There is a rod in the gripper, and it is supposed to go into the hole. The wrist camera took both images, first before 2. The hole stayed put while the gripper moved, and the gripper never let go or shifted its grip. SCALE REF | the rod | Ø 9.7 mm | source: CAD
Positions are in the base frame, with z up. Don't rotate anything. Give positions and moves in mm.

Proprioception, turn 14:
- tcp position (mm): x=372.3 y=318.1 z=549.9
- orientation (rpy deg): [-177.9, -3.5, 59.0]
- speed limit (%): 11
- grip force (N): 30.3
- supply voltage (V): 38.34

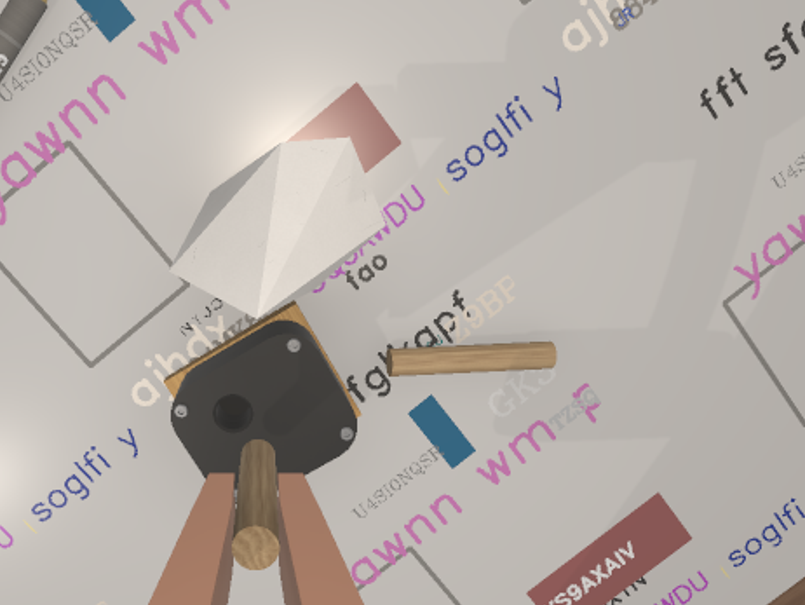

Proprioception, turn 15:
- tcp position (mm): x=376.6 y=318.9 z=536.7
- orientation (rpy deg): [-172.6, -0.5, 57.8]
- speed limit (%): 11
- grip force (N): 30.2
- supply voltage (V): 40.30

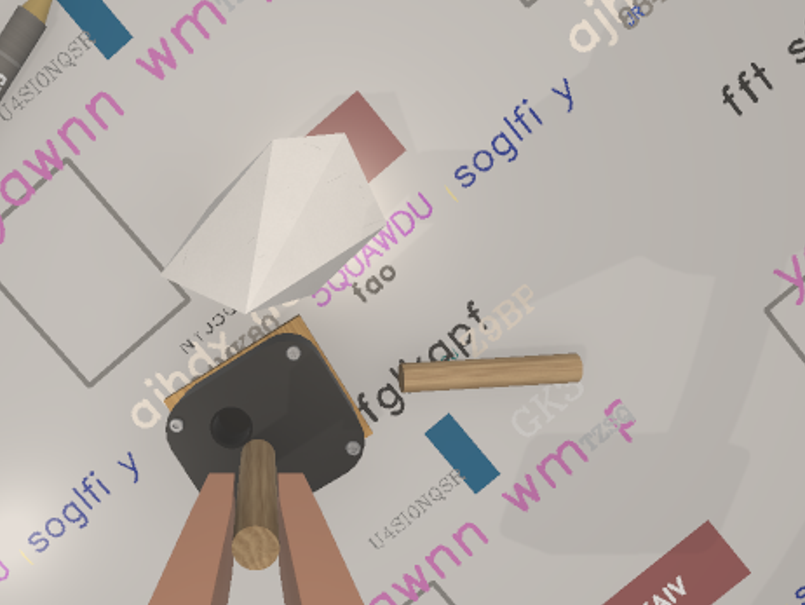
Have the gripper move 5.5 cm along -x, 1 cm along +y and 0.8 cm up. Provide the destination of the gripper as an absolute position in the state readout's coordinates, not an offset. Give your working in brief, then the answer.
Now at x=376.6 y=318.9 z=536.7
Move by x=-55.0 y=10.0 z=8.0
x: 376.6 - 55.0 = 321.6
y: 318.9 + 10.0 = 328.9
z: 536.7 + 8.0 = 544.7
Final answer: x=321.6 y=328.9 z=544.7
